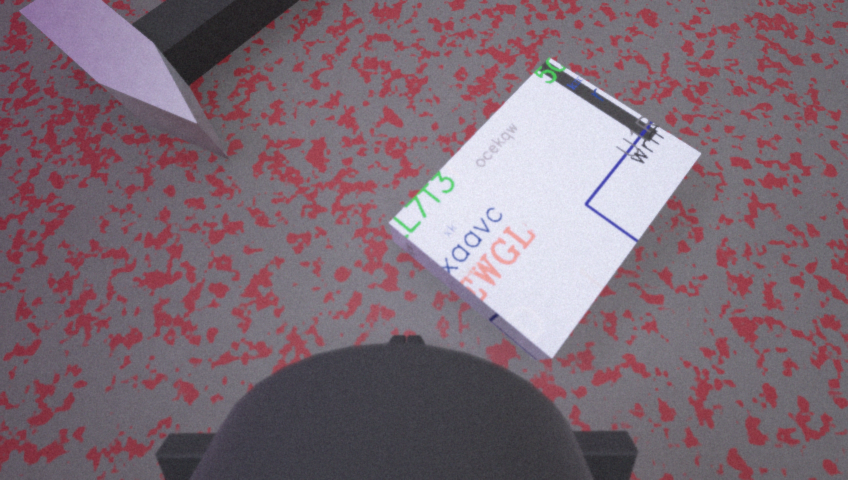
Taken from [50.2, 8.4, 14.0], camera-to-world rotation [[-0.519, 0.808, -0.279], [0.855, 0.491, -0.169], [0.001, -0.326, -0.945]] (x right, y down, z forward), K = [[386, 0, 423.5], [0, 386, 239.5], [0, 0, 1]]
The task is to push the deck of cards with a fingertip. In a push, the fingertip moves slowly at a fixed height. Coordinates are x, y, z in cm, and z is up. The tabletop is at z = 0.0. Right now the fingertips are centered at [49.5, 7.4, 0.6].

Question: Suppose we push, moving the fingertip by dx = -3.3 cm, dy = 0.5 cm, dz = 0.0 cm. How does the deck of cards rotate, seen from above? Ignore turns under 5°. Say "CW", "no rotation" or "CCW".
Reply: no rotation
